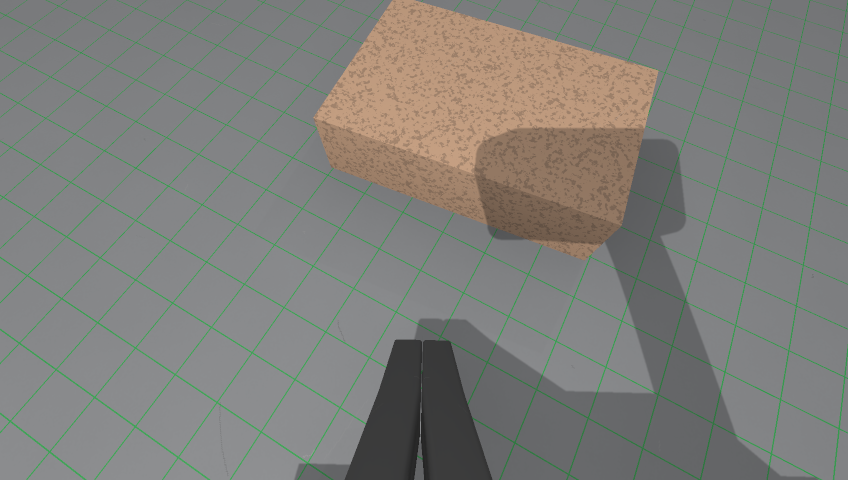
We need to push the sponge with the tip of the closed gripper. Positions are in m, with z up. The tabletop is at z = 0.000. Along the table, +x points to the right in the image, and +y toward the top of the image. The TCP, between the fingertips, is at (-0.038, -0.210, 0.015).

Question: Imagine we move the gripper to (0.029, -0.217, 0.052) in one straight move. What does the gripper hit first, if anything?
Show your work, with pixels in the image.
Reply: Path of the gripper's tip: (422, 363) to (779, 376)
Height above the table: 0.015 m to 0.052 m
Nothing is in the way.
Answer: Nothing

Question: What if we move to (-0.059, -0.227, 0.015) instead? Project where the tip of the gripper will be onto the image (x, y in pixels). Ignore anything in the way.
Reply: (344, 432)
